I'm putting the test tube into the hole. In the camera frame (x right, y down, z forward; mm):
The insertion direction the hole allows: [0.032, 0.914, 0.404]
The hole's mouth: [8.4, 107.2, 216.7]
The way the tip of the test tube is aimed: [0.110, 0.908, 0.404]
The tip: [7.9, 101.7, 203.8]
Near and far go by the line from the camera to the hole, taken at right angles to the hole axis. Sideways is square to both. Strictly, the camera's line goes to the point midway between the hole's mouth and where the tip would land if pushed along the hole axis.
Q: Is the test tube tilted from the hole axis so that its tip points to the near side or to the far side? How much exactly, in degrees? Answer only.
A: 0°

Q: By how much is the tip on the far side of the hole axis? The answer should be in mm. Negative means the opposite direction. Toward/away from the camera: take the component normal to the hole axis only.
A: -9.5

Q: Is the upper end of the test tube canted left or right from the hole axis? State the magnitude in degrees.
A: Left, 4°
